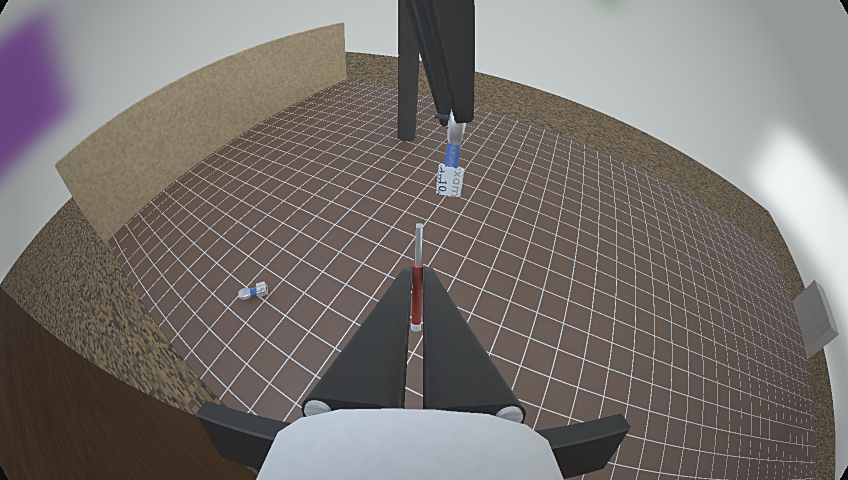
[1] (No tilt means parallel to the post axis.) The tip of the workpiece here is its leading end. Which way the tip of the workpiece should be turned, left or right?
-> It should be turned to the right.
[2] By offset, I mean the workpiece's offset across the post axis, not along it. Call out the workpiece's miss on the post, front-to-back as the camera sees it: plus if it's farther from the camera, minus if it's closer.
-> +6.3 mm
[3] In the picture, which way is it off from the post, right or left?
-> right
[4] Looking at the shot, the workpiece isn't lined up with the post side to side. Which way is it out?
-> Right
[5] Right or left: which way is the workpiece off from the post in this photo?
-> It's off to the right.
